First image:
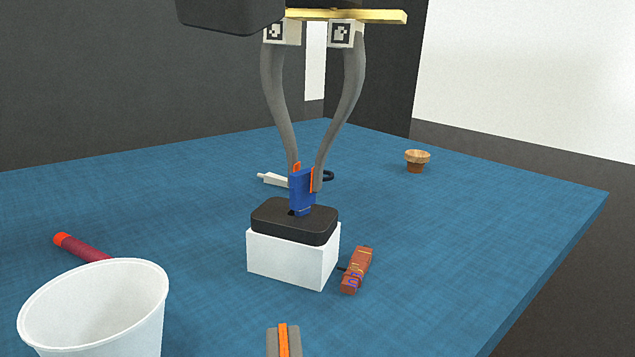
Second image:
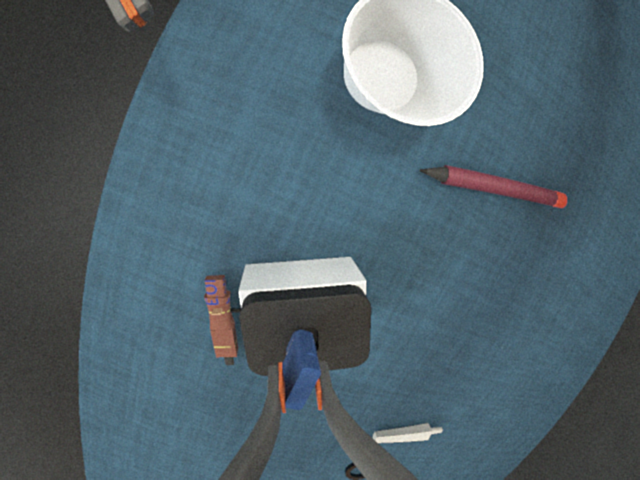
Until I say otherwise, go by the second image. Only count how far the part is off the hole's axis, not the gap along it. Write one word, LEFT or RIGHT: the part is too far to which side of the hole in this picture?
LEFT
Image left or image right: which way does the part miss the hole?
Image left
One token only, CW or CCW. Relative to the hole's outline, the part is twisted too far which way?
CW
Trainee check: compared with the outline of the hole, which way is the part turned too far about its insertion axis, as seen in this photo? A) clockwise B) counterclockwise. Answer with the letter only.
A
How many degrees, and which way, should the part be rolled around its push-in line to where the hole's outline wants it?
25° counterclockwise.
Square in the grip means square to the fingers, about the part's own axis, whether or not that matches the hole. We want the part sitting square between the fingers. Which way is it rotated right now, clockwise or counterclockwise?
Right now it's rotated clockwise, by 25°.
